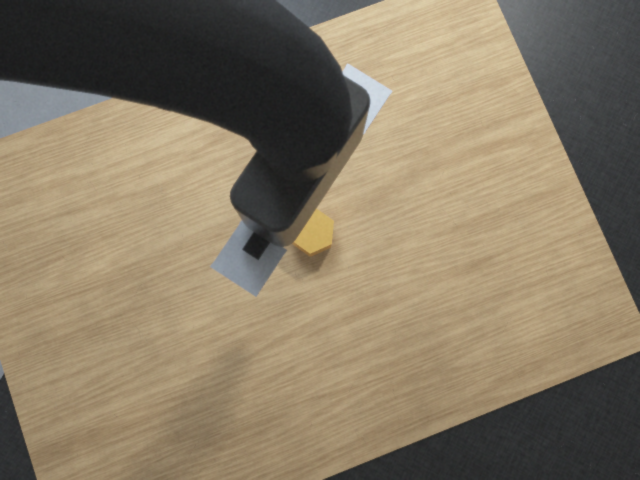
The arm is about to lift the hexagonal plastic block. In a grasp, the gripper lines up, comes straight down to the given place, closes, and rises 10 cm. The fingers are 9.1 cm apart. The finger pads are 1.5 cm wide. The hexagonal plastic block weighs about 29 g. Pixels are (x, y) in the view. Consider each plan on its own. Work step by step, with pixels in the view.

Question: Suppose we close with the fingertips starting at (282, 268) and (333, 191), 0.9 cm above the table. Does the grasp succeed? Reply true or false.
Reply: Way in: clear.
The fingers overlap it by 1.6 cm from their tips.
Width at the pads: 3.8 cm
Once gripped, the pads press on it head-on.
Weight: about 29 g
Center of mass: (312, 232), 0.6 cm horizontally from the middle of where it's gripped
The pads can hold that.
Answer: true

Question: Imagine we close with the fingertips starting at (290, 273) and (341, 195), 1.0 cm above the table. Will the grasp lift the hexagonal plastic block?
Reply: Way in: clear.
The fingers overlap it by 1.5 cm from their tips.
Width at the pads: 3.8 cm
Once gripped, the pads press on it head-on.
Weight: about 29 g
Center of mass: (312, 232), 0.4 cm horizontally from the middle of where it's gripped
The pads can hold that.
Answer: Yes.

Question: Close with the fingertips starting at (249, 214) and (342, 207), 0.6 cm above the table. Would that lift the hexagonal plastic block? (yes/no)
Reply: Way in: clear.
The fingers overlap it by 1.9 cm from their tips.
They only catch its edge, so the first finger pushes it aside.
Answer: no

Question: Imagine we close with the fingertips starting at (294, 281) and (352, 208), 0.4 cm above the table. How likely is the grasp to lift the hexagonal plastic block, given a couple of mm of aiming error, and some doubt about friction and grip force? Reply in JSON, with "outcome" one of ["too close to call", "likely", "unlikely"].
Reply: Way in: clear.
The fingers overlap it by 2.1 cm from their tips.
Width at the pads: 3.8 cm
Once gripped, the pads press on it head-on.
Weight: about 29 g
Center of mass: (312, 232), 1.5 cm horizontally from the middle of where it's gripped
The pads can hold that.
Answer: {"outcome": "likely"}

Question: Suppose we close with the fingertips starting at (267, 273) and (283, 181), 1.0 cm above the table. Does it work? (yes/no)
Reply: Way in: clear.
Between the pads: nothing. They close 0.9 cm to the side of it.
Answer: no

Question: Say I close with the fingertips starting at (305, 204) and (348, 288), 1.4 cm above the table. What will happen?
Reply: Way in: clear.
The fingers overlap it by 1.1 cm from their tips.
Width at the pads: 3.8 cm
Once gripped, the pads press on it head-on.
Weight: about 29 g
Center of mass: (312, 232), 0.7 cm horizontally from the middle of where it's gripped
The pads can hold that.
Answer: It's held firmly, and lifts cleanly.

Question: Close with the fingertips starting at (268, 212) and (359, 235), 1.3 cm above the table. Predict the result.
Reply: Way in: clear.
The fingers overlap it by 1.3 cm from their tips.
Width at the pads: 3.9 cm
Once gripped, the pads press on it about 5° from head-on.
Weight: about 29 g
Center of mass: (312, 232), 0.8 cm horizontally from the middle of where it's gripped
The pads can hold that.
Answer: It's held firmly, and lifts cleanly.

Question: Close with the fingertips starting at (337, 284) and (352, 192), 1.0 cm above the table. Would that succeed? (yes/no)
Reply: Way in: clear.
Between the pads: nothing. They close 0.5 cm to the side of it.
Answer: no
